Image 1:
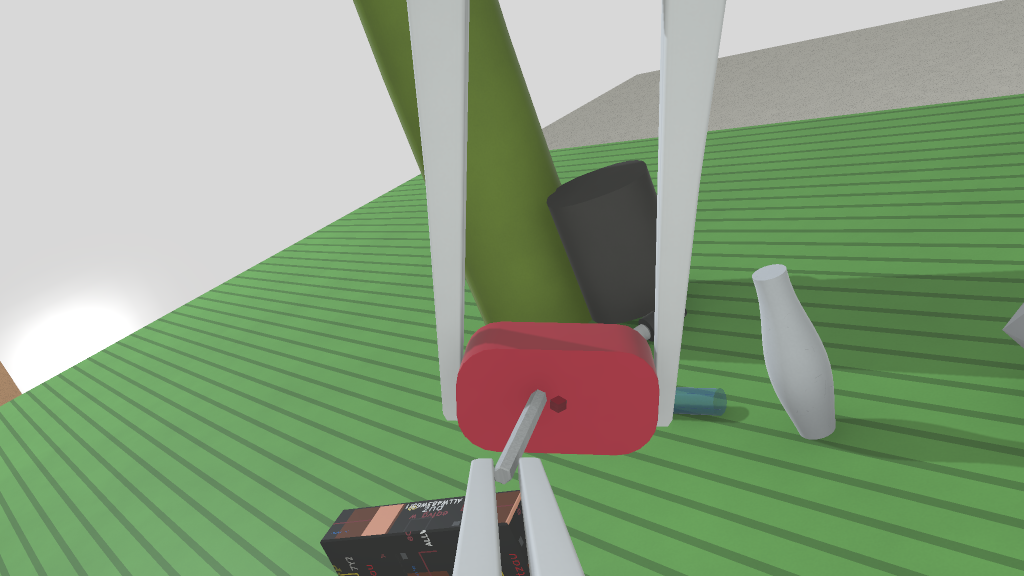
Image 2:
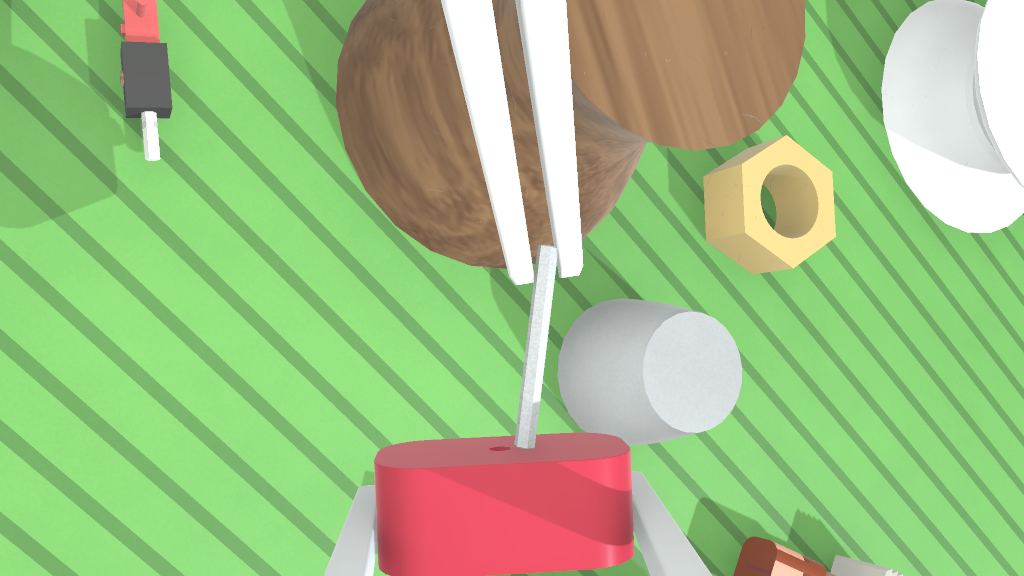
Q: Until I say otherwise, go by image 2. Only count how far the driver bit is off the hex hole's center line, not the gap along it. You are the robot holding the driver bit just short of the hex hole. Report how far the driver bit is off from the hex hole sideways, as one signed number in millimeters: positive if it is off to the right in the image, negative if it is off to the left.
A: +4.1 mm
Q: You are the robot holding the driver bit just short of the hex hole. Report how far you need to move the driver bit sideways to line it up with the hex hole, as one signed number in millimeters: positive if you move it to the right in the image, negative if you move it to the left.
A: -4.1 mm
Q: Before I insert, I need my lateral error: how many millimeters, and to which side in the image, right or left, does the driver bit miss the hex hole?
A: 4.1 mm, right
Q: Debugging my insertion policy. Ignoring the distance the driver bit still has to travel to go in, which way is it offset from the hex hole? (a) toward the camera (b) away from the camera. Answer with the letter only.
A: a
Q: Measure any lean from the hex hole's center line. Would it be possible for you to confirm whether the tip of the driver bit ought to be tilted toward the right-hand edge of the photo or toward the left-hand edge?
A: It ought to be tilted toward the right-hand edge.
